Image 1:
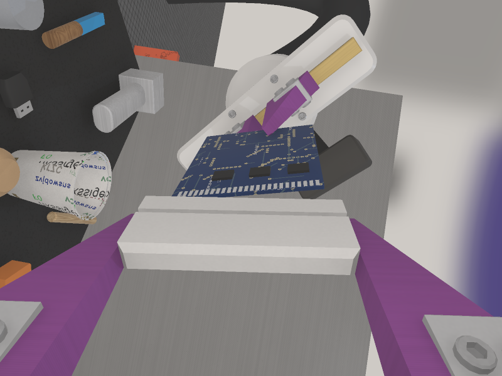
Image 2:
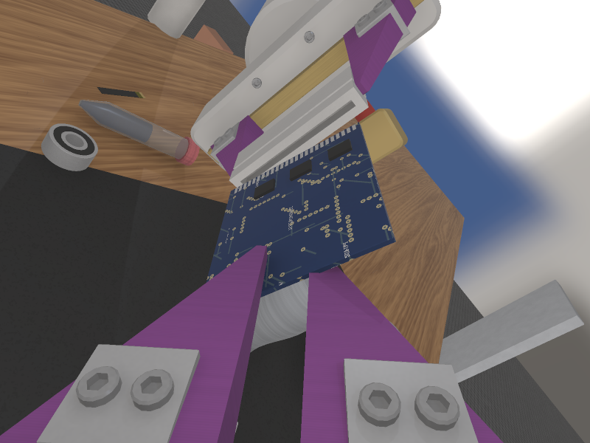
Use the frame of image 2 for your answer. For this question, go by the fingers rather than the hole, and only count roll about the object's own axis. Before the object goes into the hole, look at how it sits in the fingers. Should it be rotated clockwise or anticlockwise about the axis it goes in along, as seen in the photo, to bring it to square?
It should be rotated clockwise.
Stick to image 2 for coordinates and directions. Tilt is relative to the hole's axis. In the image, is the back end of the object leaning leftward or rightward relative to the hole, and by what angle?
Rightward, 2°
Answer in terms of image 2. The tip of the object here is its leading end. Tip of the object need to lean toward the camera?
Yes
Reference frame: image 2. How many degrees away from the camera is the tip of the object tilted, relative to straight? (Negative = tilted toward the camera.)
2°
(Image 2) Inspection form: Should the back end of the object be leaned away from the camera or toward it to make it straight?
The back end should be leaned 2° away from the camera.
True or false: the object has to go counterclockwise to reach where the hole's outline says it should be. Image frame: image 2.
True.
